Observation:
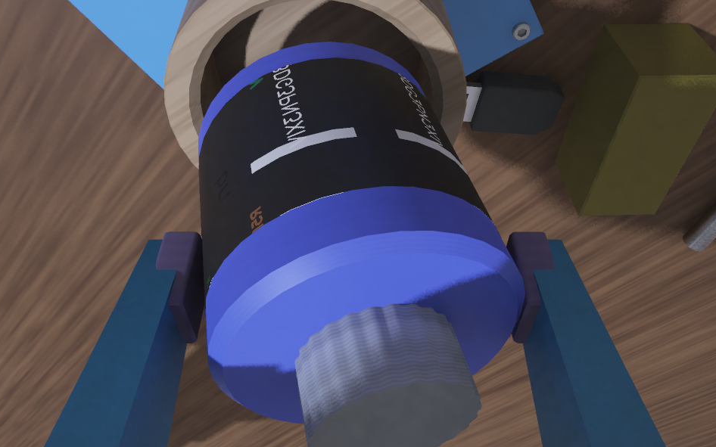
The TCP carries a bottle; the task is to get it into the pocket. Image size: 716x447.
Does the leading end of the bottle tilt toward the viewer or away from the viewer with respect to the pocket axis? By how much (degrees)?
Away, 1°
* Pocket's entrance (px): [317, 116]
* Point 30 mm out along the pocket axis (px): [317, 216]
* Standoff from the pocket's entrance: 6 mm

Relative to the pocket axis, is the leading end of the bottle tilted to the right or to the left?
Left

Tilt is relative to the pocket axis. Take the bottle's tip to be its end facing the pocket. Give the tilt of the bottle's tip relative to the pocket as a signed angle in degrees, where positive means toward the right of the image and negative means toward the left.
-10°
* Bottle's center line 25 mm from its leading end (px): [340, 228]
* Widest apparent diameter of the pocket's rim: 234 px
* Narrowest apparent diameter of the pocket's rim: 194 px

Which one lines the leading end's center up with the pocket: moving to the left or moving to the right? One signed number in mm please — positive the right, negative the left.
0

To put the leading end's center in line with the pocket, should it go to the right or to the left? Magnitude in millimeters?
0 mm

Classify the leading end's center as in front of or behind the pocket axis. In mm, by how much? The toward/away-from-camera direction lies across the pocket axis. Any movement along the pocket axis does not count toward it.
Behind, 3 mm
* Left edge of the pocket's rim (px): [200, 114]
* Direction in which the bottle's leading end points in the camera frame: [-0.21, -0.71, 0.67]
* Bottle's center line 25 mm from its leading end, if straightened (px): [317, 231]
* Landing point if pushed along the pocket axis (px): [317, 127]
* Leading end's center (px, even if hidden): [317, 144]
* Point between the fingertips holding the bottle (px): [354, 252]
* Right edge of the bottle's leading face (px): [418, 134]
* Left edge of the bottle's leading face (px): [209, 154]
